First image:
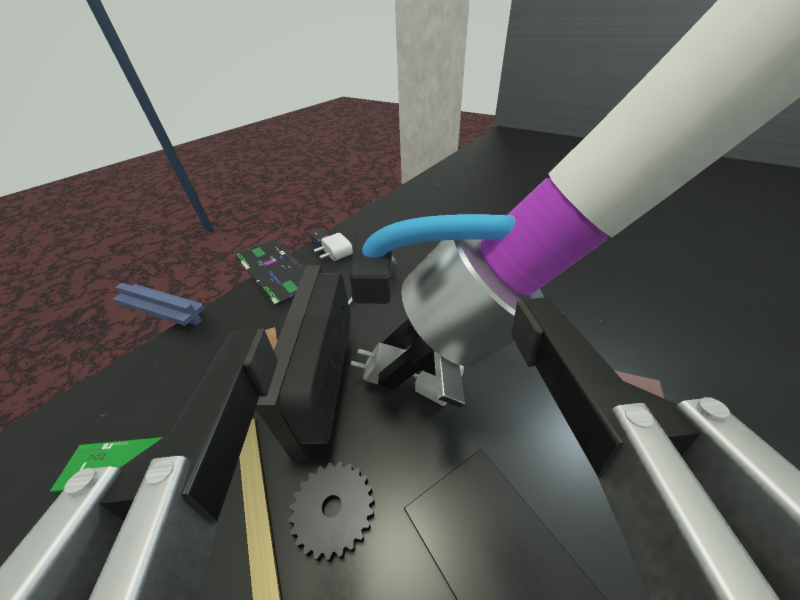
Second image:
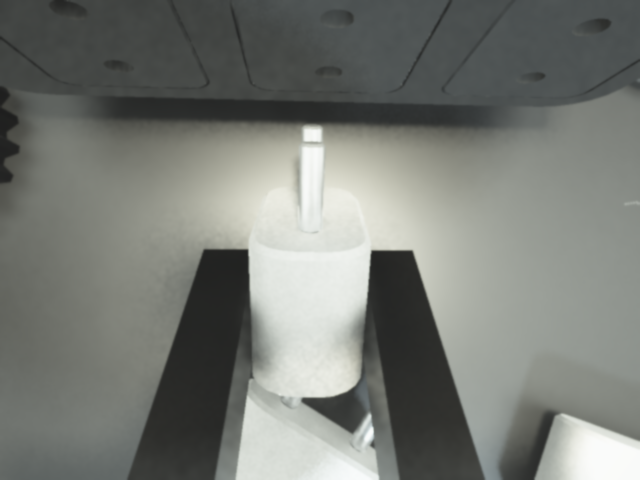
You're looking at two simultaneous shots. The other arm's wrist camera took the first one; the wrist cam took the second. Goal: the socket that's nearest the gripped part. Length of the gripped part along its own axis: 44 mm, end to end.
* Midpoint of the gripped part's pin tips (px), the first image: (353, 357)
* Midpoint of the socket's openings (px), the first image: (338, 349)
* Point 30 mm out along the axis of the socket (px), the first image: (373, 349)
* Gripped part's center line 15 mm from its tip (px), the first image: (370, 361)
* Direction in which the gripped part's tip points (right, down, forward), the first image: [-0.92, -0.30, -0.26]
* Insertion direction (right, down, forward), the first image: [-1.00, 0.02, 0.04]
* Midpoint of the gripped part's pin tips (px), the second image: (312, 133)
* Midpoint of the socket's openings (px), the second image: (332, 48)
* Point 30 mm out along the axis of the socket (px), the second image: (331, 222)
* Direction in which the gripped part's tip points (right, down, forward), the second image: [0.03, -0.93, -0.37]
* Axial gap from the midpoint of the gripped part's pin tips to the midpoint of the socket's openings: 13.0 mm
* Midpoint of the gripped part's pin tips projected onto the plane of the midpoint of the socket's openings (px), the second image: (313, 64)
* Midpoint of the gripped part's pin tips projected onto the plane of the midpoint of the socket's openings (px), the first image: (338, 357)
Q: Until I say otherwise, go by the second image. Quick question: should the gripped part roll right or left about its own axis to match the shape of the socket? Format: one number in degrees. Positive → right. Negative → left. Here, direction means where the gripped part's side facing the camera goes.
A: +1
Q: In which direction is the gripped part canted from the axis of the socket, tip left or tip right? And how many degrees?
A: 1° right
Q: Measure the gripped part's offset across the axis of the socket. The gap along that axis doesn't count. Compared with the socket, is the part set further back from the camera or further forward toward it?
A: Further back
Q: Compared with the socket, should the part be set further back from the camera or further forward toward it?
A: Further forward
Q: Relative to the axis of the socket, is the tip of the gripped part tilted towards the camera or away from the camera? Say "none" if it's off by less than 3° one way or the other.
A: Towards
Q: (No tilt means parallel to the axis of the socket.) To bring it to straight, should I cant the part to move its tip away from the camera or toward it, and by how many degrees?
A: Tip away from the camera, 26°
